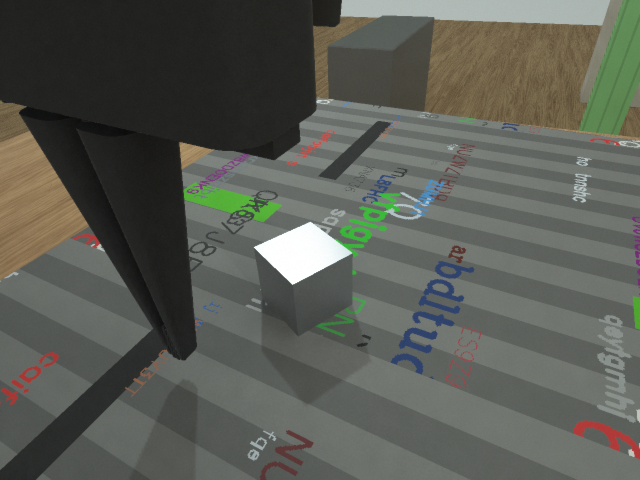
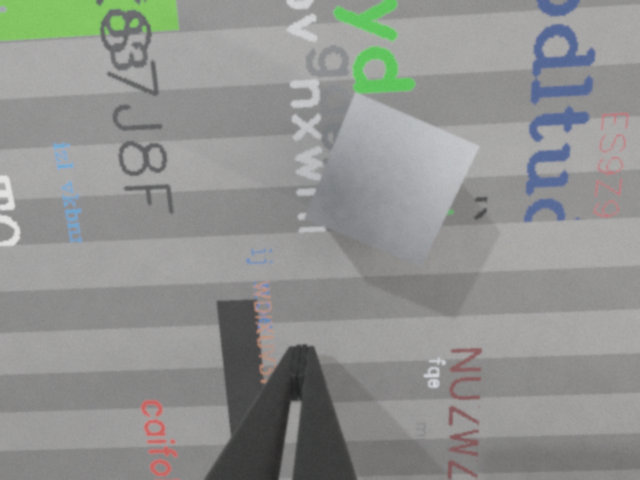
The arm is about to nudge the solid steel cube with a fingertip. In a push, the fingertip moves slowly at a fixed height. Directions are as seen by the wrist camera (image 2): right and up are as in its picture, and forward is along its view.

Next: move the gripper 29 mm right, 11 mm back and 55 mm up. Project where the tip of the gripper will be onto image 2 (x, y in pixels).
(390, 192)

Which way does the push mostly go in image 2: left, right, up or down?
up

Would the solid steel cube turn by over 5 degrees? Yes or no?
Yes
